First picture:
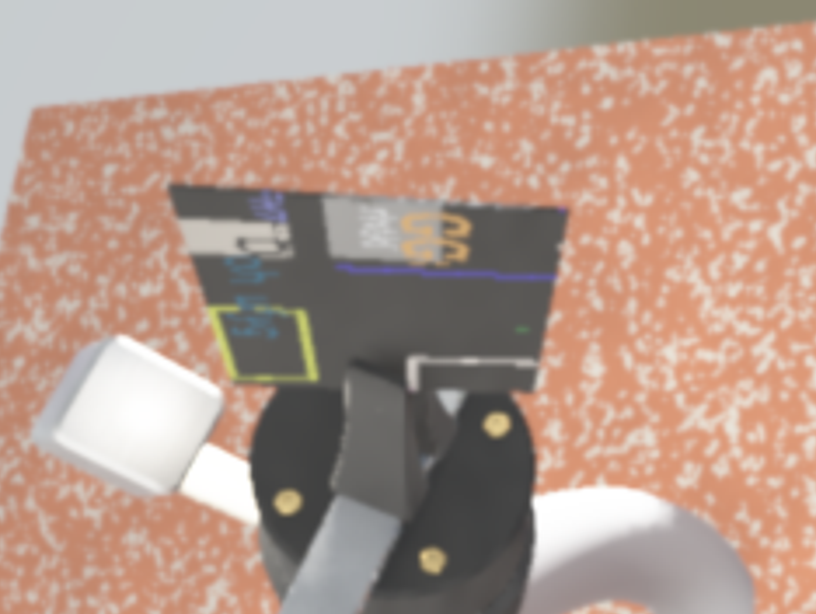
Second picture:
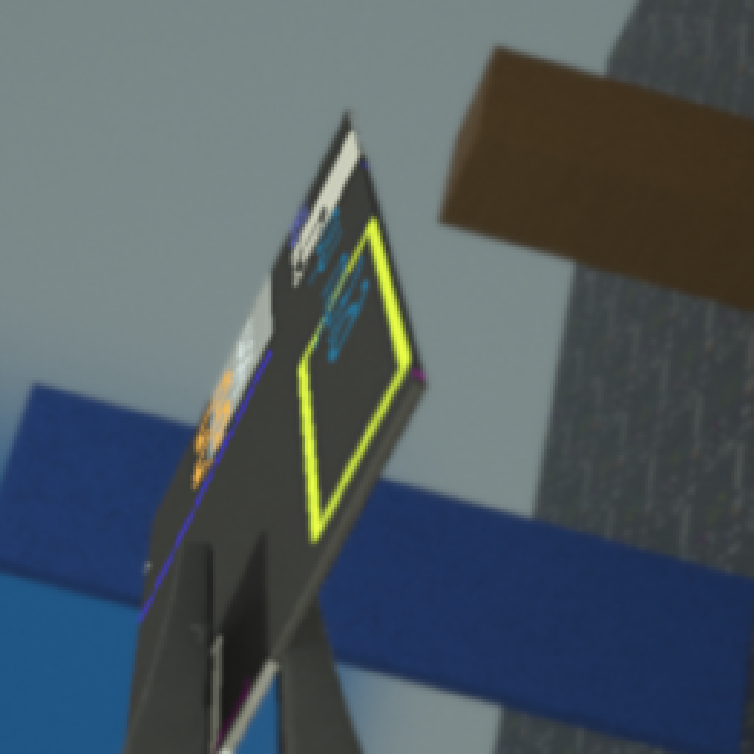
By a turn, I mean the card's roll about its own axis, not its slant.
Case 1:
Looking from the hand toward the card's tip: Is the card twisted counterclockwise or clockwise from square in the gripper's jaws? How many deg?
Clockwise, 24 degrees

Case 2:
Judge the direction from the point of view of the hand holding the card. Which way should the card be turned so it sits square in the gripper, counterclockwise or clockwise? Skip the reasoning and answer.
Counterclockwise

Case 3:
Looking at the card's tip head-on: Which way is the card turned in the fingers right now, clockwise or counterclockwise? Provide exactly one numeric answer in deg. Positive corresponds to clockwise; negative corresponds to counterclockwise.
-24

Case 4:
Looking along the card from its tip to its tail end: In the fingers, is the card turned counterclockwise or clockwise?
Counterclockwise
